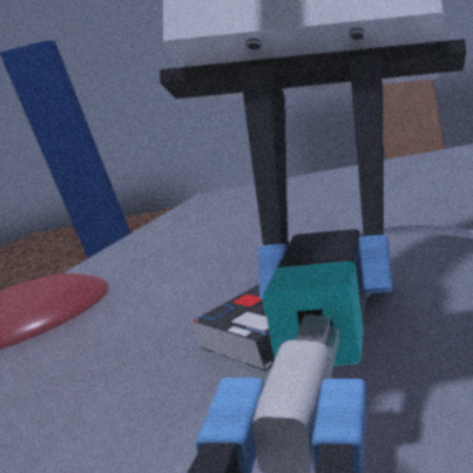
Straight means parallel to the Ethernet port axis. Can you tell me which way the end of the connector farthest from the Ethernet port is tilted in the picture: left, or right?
Left
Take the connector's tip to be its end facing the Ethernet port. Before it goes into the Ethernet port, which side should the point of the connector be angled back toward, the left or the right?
It should be angled back toward the left.
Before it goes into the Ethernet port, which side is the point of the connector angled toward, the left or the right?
It's angled toward the right.
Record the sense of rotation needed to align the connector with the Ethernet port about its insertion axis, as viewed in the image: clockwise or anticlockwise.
anticlockwise
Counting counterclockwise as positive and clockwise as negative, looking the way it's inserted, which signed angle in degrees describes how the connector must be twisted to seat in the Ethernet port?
6°
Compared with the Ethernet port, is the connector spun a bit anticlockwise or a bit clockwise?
clockwise
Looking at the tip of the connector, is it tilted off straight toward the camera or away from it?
Toward
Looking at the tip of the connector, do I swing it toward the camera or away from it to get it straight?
Away
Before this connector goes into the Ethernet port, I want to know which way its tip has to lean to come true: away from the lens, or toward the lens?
Away from the lens
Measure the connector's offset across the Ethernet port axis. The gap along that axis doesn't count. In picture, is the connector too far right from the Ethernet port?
Yes
